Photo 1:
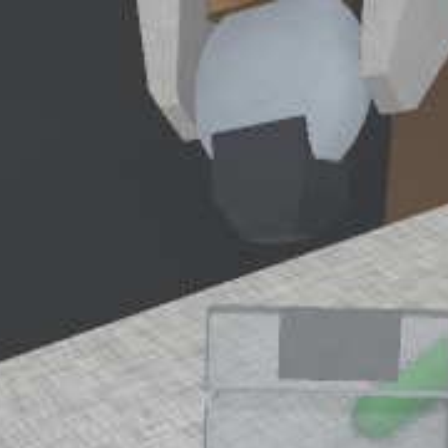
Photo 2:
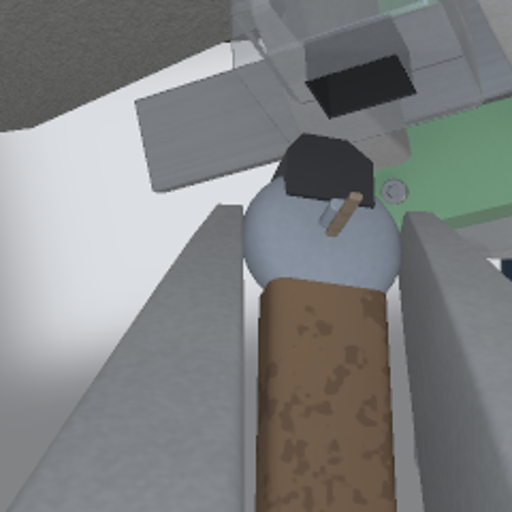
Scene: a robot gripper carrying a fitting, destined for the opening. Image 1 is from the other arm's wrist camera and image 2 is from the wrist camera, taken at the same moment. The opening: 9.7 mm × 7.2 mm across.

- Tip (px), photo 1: (281, 239)
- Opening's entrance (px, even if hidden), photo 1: (338, 311)
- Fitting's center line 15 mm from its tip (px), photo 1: (279, 51)
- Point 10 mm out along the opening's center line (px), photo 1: (344, 189)
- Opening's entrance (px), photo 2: (361, 88)
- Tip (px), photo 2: (320, 145)
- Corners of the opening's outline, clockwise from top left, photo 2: (307, 82), (394, 55), (414, 93), (330, 117)
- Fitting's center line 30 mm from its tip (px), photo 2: (324, 411)
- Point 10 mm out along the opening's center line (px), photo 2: (369, 166)
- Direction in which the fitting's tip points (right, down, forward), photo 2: [0.04, -0.88, 0.48]
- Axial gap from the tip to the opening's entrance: 6 mm
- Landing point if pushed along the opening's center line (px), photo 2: (316, 101)
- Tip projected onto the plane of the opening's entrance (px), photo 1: (278, 310)
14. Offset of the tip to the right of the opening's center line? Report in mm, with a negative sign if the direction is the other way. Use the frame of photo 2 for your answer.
-5
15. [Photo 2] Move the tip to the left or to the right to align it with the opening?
Right
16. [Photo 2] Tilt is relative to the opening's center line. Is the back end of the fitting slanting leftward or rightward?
It slants leftward.
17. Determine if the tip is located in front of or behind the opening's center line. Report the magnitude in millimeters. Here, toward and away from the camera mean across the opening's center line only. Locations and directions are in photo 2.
Behind, 1 mm
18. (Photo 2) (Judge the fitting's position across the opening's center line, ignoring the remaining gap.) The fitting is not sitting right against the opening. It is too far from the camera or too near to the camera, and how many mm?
Too far from the camera, by 1 mm.
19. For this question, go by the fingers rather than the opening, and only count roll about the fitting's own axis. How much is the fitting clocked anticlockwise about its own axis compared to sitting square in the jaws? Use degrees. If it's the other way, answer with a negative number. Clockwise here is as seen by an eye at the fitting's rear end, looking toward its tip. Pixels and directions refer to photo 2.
-12.4
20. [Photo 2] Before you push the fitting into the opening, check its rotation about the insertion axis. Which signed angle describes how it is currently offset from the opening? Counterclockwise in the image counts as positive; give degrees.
-39.2°
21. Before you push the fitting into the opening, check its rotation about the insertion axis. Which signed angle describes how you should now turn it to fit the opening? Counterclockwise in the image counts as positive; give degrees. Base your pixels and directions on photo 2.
+39.2°
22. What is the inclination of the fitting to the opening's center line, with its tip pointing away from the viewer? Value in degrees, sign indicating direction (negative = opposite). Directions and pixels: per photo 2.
+1.1
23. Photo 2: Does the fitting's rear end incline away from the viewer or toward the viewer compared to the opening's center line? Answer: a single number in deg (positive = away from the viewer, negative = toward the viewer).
-1.1
